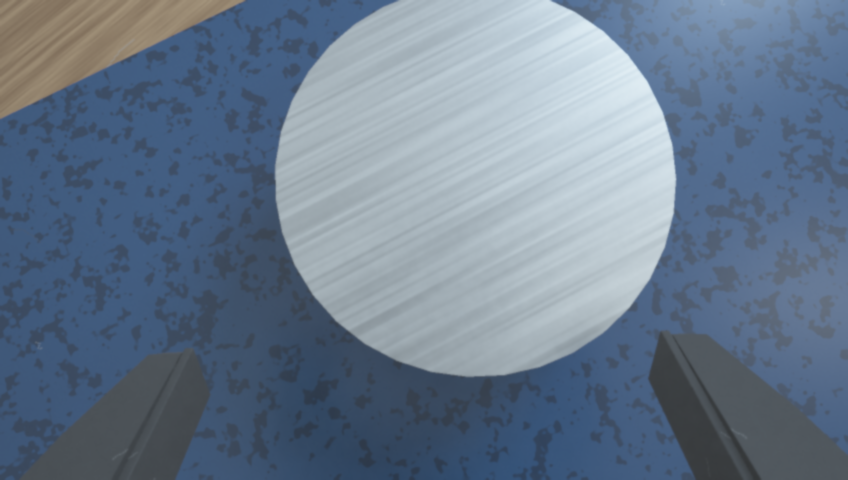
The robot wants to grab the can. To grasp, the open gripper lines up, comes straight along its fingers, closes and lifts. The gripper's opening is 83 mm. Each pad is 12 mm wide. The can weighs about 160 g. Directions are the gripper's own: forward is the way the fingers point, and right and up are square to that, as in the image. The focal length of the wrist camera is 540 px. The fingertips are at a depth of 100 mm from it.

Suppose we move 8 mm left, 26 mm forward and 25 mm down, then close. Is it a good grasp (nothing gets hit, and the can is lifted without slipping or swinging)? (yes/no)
no

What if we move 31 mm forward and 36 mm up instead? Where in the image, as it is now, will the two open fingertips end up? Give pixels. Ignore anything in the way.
(208, 126) and (629, 108)

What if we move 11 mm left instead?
(145, 373) and (593, 356)
